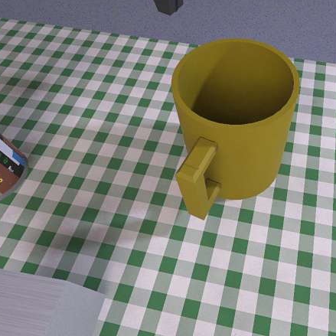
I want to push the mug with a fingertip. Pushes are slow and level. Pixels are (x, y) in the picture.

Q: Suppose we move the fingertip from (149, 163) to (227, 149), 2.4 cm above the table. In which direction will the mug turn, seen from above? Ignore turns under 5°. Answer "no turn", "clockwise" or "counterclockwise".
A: no turn
